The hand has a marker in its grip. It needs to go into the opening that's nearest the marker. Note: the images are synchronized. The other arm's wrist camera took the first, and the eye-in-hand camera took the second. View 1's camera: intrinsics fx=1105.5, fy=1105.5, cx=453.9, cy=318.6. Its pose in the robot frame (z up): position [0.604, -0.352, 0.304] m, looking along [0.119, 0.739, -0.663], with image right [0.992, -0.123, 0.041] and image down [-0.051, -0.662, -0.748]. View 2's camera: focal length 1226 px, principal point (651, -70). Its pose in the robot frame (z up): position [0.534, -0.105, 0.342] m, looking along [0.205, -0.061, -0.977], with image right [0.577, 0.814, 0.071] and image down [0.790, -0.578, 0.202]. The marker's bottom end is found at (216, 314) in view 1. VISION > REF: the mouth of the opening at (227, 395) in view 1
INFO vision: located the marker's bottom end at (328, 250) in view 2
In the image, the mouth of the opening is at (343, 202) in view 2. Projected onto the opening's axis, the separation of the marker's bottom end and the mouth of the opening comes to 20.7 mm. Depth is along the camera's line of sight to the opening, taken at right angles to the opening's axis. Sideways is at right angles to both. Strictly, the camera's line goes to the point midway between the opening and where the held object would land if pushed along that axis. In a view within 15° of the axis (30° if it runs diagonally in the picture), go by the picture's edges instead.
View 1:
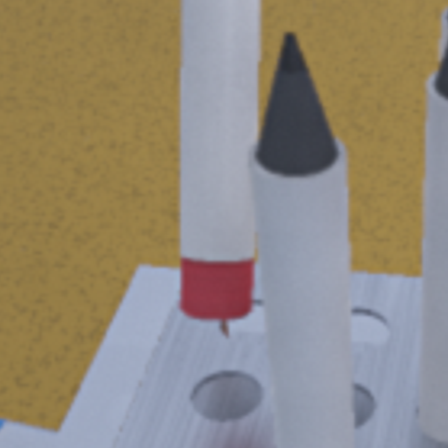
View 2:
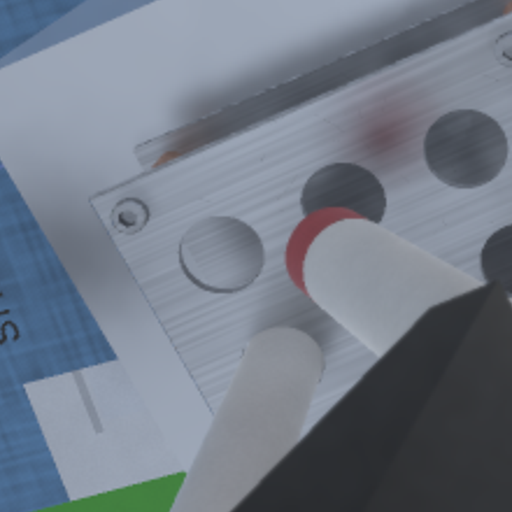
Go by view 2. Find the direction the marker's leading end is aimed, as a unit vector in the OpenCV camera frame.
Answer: [-0.50, 0.04, 0.86]
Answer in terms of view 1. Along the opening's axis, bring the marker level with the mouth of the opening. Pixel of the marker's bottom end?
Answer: (226, 389)
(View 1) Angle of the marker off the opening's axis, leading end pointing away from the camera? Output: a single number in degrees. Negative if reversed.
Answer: -28
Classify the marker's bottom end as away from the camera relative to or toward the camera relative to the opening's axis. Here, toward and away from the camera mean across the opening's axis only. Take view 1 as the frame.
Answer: Away
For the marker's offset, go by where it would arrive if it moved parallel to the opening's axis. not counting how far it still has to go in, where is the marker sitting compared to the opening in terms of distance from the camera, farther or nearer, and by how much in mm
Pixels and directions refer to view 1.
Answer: farther, 1.7 mm
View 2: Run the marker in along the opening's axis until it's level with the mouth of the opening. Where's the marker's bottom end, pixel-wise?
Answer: (350, 196)
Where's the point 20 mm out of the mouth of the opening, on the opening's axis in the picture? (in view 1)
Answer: (217, 322)
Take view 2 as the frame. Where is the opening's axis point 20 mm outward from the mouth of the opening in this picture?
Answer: (321, 255)
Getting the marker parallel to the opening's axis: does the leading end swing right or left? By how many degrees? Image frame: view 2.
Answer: Right, 19 degrees
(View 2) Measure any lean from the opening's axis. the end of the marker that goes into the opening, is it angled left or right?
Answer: left
